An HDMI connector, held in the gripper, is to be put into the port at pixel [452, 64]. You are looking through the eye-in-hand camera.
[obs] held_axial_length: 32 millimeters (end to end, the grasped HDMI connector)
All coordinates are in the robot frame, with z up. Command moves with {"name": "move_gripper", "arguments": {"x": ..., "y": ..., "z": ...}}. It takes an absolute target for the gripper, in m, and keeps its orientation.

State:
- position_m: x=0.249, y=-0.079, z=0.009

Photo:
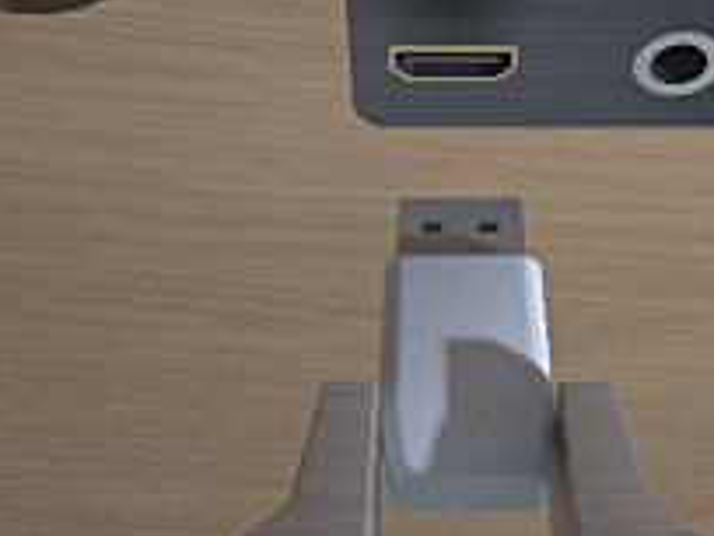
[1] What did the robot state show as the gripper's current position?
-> x=0.249, y=-0.079, z=0.009
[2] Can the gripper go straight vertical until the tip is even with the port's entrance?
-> {"name": "move_gripper", "arguments": {"x": 0.249, "y": -0.079, "z": -0.007}}
